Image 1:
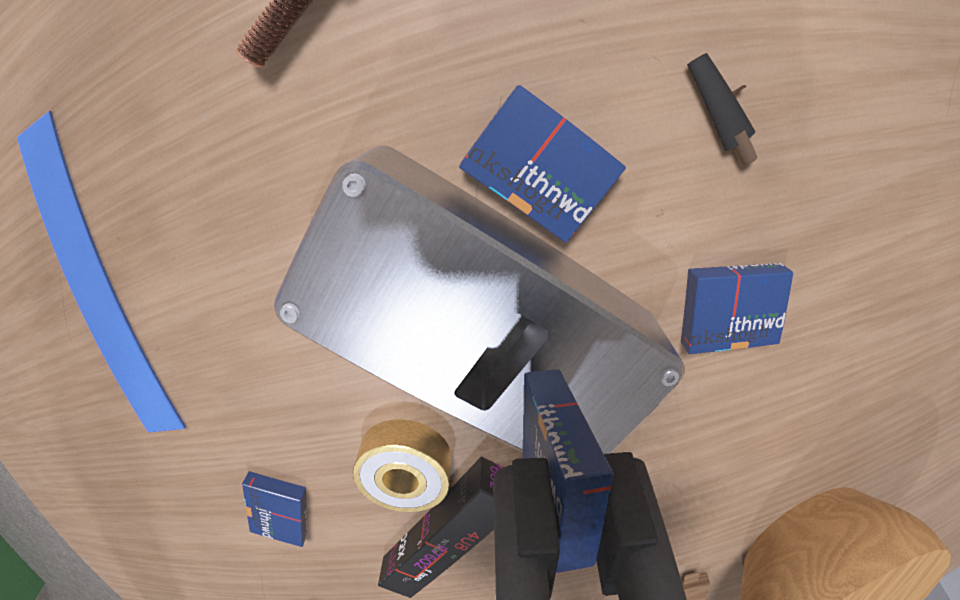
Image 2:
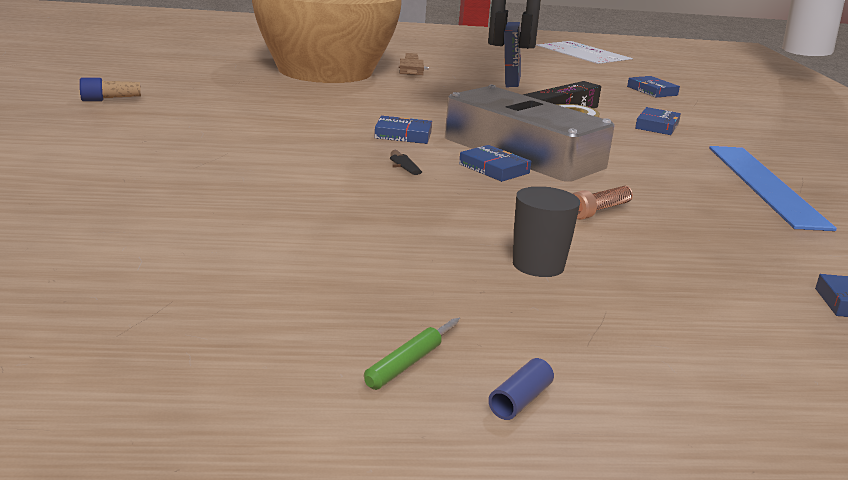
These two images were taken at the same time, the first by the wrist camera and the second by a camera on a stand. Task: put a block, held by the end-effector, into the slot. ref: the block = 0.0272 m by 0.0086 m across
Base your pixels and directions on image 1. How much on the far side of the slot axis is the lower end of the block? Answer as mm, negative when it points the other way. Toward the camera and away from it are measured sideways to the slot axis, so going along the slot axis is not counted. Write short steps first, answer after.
Image 1: leading end at (540, 418), slot at (499, 365)
Image 2: leading end at (513, 81), slot at (524, 105)
Let g be the gap along the axis, d the offset away from image 1's camera, and s the offset to the right in image 1
s ≈ 8.9 mm
In image 1 it looks 13.3 mm out along the axis: 0.54 g + 0.84 d - 0.06 s = 13.3
In image 2 it looks 14.9 mm out along the axis: 0.97 g + 0.26 d - 0.02 s = 14.9
Solving: g = 13.4 mm, d = 7.8 mm
Final answer: 7.8
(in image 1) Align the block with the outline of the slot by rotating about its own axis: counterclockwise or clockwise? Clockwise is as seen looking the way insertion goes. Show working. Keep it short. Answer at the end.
Across its leading end, its midline runs from (522, 420) to (557, 416)
Matched to the slot, that would run from (526, 411) to (554, 424)
So it's rolled about 34° counterclockwise
Final answer: clockwise
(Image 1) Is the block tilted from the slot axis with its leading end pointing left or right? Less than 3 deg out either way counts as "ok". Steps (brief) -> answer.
Leading end at (540, 418)
30 mm back along its center line: (573, 505)
If it were straight, that would be at (552, 513)
The difference has a component of 21.3 px right
At about 5.16 px/mm, that's 21.3 / 5.16 = 4.1 mm
Its rear end leans asin(4.1 / 30) = 8° that way, so its leading end points left
Final answer: left
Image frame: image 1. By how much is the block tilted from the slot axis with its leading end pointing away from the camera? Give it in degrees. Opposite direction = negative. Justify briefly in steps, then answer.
Leading end at (540, 418)
30 mm back along its center line: (573, 505)
If it were straight, that would be at (552, 513)
The difference has a component of 4.0 px toward the camera
At about 3.21 px/mm, that's 4.0 / 3.21 = 1.2 mm
Its rear end leans asin(1.2 / 30) = 2° that way, so its leading end points away from the camera
Final answer: 2
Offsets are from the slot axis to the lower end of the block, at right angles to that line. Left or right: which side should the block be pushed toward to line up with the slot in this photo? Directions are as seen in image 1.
left
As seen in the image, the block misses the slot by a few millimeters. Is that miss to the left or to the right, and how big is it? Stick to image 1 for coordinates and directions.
To the right, 8.9 mm
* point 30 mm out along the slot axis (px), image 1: (502, 443)
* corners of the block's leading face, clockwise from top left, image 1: (523, 371), (560, 368), (554, 458), (521, 462)
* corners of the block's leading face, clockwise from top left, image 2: (508, 75), (521, 75), (518, 87), (505, 87)
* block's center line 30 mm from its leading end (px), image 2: (512, 36)
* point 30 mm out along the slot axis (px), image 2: (530, 60)
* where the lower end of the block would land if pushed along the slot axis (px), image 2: (510, 101)
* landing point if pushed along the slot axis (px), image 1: (535, 386)
